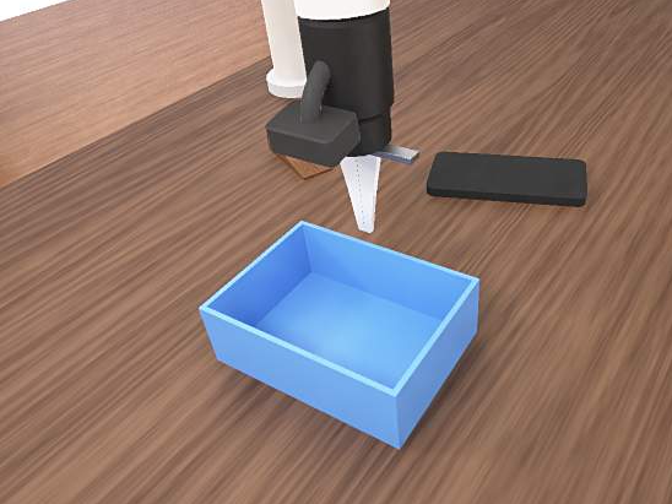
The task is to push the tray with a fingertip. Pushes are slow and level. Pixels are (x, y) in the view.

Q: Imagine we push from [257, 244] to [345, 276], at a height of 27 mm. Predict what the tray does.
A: It slides, and turns clockwise by about 20° (seen from above).
